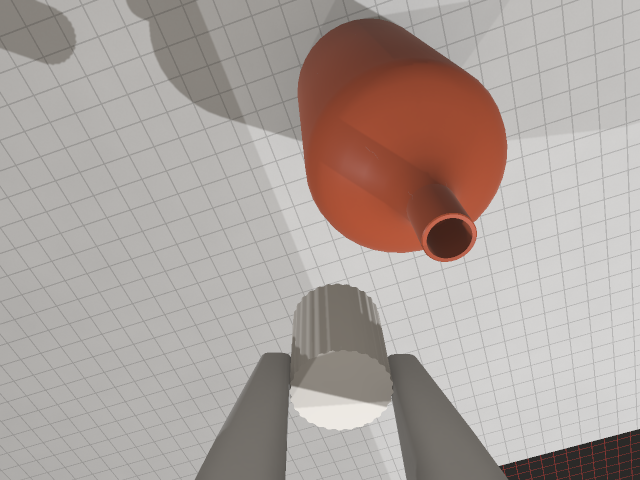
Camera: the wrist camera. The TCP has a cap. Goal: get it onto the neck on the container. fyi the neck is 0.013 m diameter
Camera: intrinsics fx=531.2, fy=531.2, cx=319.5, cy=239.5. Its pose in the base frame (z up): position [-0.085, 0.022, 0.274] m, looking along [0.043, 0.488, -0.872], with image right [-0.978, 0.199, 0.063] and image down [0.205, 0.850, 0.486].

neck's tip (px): (449, 238)
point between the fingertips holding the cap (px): (338, 361)
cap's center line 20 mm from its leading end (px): (340, 381)
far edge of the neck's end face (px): (455, 260)
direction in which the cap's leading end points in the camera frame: [-0.02, -0.44, 0.90]
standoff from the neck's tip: 10.5 mm
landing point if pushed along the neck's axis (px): (332, 293)
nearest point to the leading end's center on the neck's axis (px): (463, 262)
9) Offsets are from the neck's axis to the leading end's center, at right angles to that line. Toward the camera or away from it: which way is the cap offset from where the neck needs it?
Away
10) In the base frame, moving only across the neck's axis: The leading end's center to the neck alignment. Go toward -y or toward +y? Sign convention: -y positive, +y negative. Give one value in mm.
8.5
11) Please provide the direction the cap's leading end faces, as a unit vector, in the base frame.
[-0.04, 0.06, -1.00]
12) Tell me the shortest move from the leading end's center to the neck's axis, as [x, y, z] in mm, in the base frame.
[-29.3, -8.5, 0.0]
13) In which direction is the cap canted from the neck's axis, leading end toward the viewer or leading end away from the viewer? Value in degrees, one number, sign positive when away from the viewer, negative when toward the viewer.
4
